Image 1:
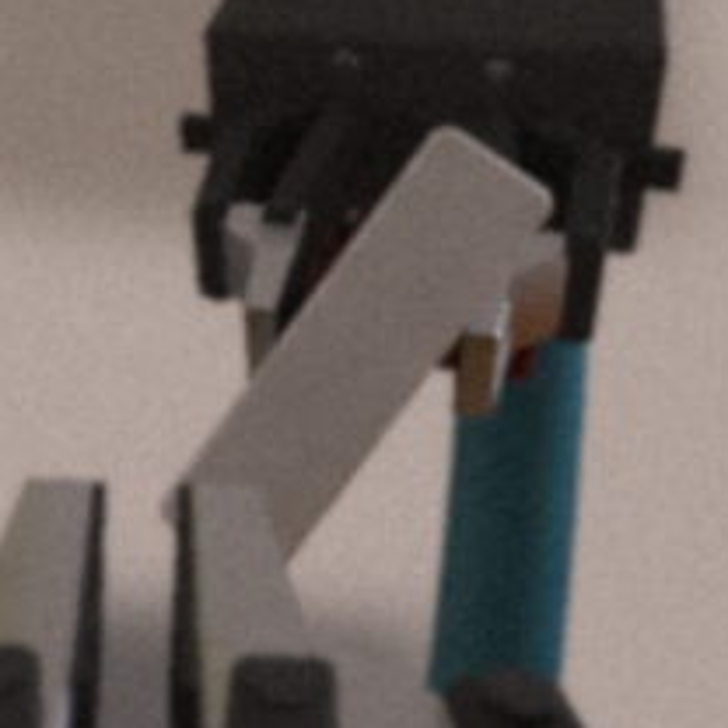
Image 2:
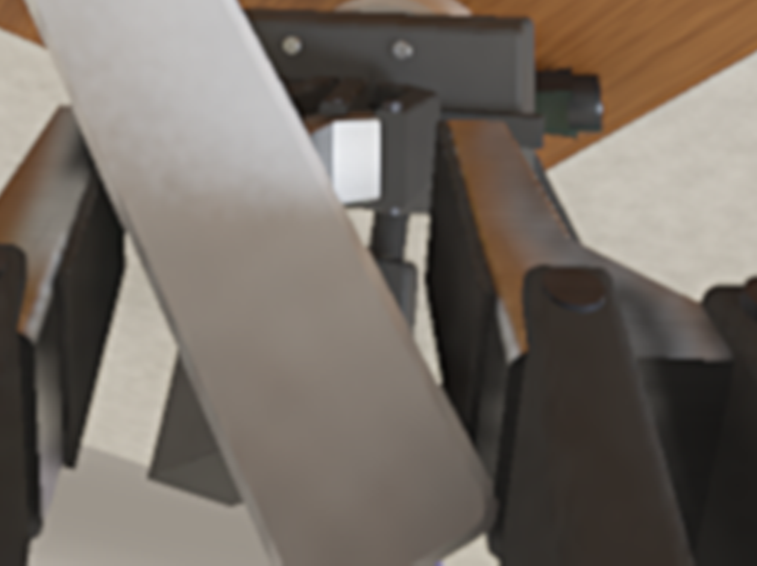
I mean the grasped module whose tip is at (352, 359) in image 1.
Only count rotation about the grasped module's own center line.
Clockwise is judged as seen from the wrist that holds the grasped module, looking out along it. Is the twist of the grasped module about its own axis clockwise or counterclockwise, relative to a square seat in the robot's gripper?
counterclockwise
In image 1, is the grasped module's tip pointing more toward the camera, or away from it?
toward
